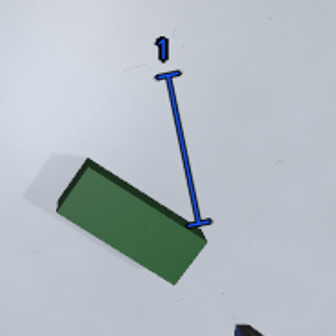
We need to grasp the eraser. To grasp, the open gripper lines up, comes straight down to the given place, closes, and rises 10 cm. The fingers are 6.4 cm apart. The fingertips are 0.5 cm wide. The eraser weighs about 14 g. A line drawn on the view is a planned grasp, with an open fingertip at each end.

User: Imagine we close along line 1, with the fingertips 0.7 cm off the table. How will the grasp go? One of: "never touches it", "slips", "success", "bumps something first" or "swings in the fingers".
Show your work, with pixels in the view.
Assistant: Open fingertips: (168, 75) and (198, 223)
Way in: a finger hits the eraser at (198, 237).
Answer: bumps something first
